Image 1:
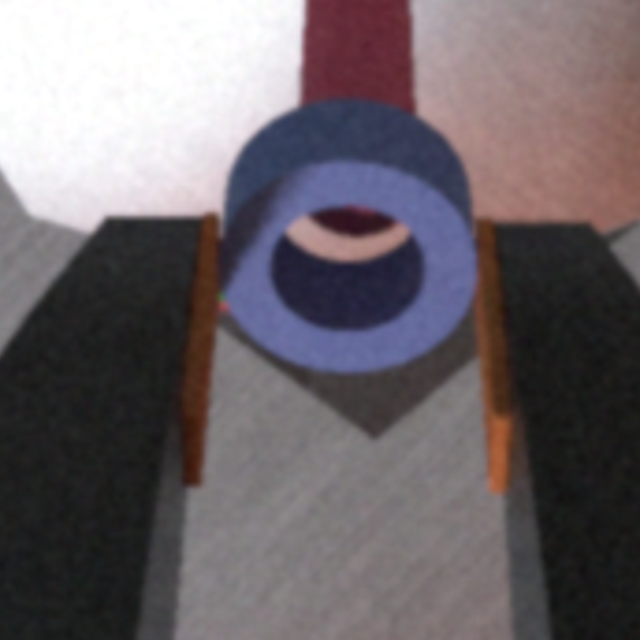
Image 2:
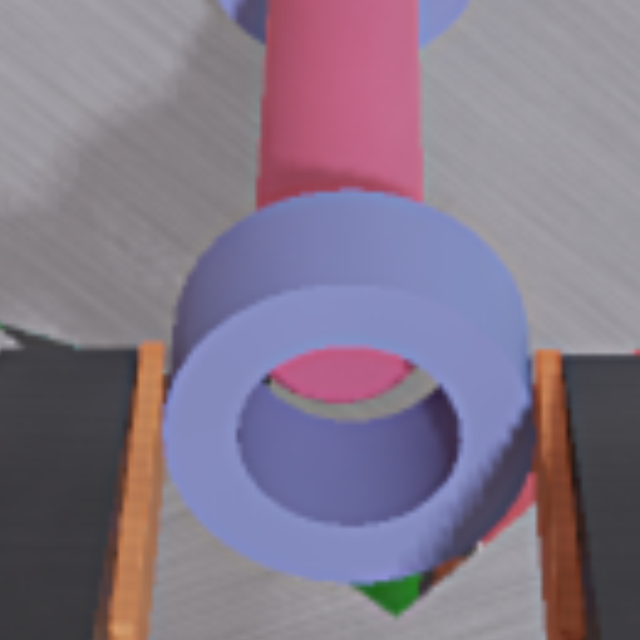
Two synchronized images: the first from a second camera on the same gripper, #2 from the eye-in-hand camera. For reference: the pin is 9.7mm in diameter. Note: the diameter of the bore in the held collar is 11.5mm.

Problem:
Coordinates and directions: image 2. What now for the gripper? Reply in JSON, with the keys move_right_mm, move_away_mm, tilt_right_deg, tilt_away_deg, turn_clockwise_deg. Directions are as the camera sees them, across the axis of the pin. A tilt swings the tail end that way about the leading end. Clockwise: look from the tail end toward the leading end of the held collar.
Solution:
{"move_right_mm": -0.7, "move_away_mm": 0.5, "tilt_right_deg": 0, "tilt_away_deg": 0, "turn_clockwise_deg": 0}
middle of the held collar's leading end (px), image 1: (348, 200)
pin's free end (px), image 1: (357, 193)
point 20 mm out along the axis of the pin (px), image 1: (356, 372)
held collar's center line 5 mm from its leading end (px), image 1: (347, 240)
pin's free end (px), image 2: (337, 340)
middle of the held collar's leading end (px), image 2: (350, 335)
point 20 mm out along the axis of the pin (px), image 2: (333, 605)
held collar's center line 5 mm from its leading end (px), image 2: (349, 395)
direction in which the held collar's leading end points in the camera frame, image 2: [0.03, -0.41, 0.91]
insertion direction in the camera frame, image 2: [0.02, -0.41, 0.91]
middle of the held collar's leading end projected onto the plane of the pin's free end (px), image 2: (350, 333)
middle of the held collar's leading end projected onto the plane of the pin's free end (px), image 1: (348, 198)
